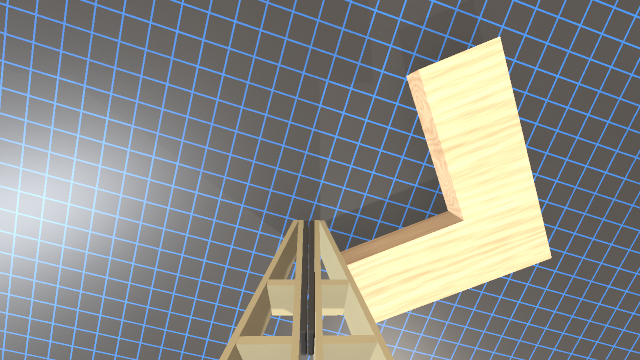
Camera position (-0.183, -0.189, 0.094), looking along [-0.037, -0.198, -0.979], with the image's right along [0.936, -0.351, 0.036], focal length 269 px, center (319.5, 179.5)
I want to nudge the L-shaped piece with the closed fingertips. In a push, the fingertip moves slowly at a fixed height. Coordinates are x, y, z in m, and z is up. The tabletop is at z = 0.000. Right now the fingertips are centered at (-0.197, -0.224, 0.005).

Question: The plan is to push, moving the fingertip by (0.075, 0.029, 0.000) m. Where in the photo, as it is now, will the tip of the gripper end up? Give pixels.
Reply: (492, 75)

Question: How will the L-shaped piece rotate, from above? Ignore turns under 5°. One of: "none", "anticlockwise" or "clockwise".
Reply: clockwise

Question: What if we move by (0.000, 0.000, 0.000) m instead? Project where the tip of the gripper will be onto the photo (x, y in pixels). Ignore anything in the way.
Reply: (308, 235)

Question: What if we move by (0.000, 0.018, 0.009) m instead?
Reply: (287, 195)

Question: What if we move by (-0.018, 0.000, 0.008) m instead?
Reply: (257, 263)
